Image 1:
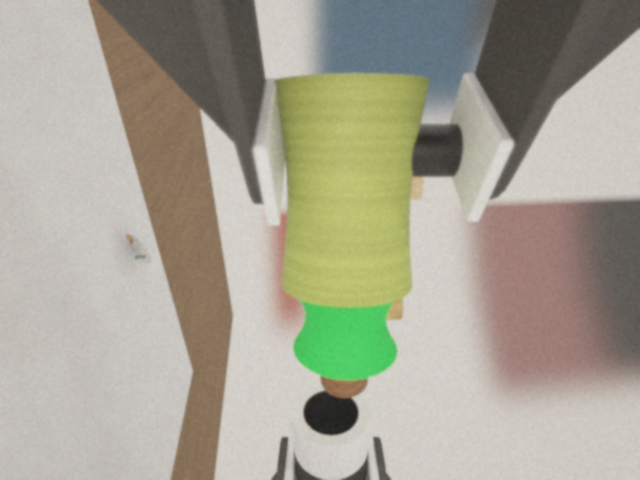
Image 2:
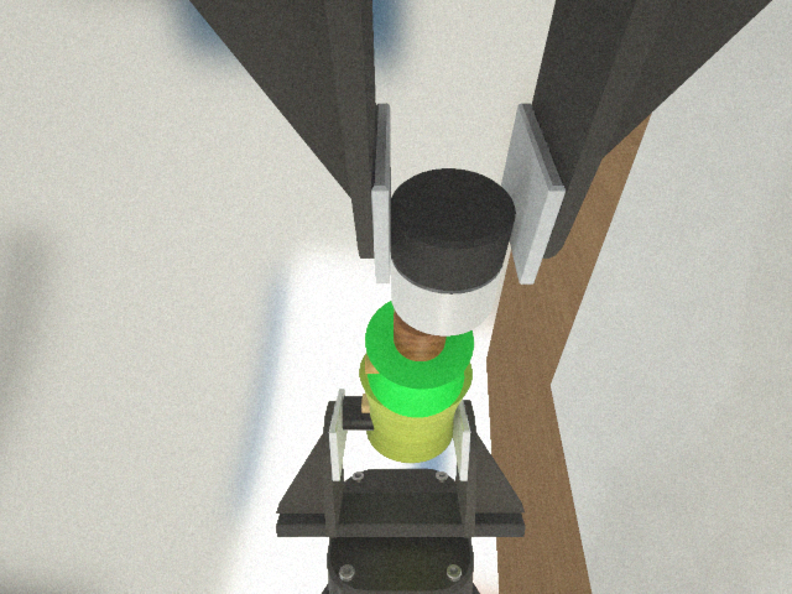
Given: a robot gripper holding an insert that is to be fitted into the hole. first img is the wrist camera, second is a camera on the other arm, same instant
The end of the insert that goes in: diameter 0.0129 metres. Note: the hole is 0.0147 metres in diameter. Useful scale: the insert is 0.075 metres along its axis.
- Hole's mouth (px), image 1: [330, 411]
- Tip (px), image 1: [344, 381]
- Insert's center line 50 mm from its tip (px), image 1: [348, 199]
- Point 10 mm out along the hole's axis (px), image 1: [330, 382]
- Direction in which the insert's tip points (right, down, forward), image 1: [0.00, 0.95, 0.31]
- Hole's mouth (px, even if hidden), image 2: [441, 294]
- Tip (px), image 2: [422, 312]
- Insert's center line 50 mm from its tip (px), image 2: [412, 400]
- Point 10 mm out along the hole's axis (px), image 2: [438, 323]
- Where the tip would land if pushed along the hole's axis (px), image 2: [424, 287]
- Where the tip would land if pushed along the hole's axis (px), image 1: [343, 405]
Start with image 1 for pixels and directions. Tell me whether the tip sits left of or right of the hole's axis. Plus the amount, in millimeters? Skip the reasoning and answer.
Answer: Right, 3.6 mm
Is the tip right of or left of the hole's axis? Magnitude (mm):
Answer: Right, 3.6 mm
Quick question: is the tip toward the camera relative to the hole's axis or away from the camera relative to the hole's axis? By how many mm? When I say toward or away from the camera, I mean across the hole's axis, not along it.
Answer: Away, 2.1 mm
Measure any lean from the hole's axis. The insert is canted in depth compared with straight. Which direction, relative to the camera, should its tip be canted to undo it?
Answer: Away from the camera
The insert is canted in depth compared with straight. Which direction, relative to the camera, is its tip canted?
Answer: Toward the camera
